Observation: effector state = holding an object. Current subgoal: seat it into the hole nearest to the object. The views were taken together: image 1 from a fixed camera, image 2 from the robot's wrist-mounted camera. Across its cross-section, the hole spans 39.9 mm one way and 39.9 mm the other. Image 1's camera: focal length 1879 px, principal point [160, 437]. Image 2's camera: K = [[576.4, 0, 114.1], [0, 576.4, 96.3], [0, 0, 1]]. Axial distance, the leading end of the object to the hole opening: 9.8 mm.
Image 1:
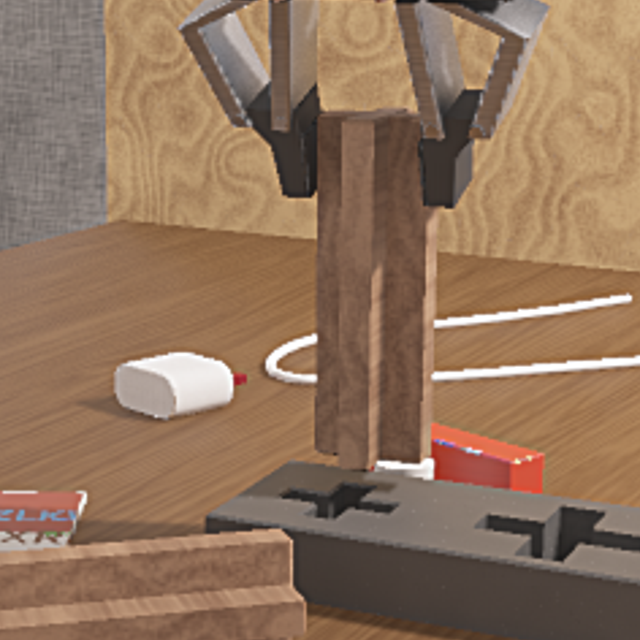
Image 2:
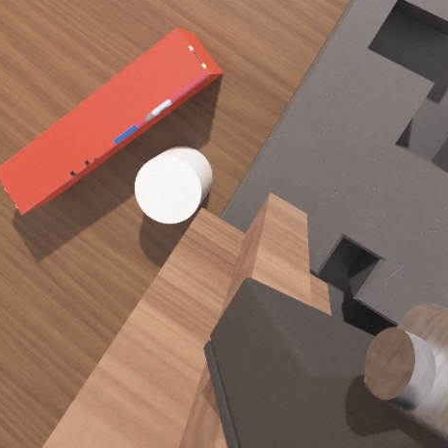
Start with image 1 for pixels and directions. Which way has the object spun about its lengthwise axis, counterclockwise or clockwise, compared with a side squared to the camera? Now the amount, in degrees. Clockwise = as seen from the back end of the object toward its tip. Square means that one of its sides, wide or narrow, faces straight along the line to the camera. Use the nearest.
clockwise, 20°

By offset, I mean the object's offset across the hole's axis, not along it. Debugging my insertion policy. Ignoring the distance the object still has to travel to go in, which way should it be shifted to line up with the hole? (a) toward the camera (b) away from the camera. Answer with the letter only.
a

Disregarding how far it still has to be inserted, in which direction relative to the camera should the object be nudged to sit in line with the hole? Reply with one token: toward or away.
toward

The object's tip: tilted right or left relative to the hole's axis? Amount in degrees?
right, 1°

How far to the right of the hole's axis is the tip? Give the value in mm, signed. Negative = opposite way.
11

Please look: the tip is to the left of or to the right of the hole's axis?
right

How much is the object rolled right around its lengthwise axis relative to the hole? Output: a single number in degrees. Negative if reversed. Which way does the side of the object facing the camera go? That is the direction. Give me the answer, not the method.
1

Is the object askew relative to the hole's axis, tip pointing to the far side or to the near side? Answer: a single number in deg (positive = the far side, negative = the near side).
0
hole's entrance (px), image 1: [338, 500]
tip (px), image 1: [372, 455]
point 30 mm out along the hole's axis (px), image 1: [340, 416]
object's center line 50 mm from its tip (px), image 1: [375, 318]
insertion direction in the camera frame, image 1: [0.00, 0.96, 0.28]
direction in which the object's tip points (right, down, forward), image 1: [0.01, 0.96, 0.28]
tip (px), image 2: [253, 259]
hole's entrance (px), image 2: [324, 304]
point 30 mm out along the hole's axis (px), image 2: [329, 351]
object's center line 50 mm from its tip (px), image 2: [235, 338]
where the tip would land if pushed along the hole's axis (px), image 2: [255, 249]
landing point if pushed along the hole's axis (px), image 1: [371, 482]

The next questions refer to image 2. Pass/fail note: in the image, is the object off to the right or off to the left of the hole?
Off to the left
